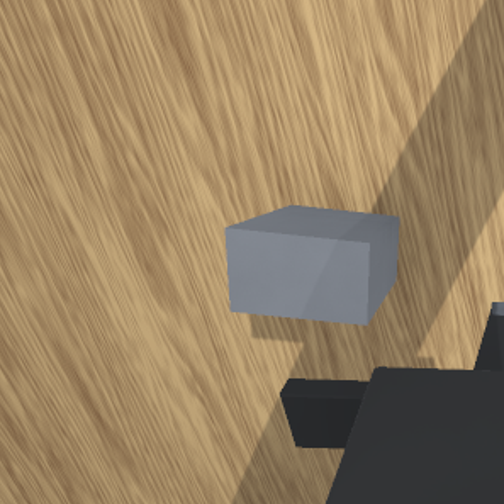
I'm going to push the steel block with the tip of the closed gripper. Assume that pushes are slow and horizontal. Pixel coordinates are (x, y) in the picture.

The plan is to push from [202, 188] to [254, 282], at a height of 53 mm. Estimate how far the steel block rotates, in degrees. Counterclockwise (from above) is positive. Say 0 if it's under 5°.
16
